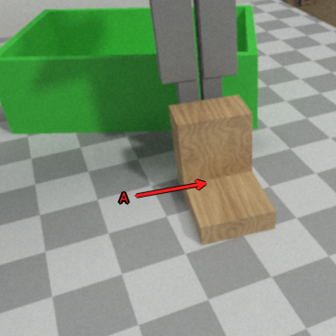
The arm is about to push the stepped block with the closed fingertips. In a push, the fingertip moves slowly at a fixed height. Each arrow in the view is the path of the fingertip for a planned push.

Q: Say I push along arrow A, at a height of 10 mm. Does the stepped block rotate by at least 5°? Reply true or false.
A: false
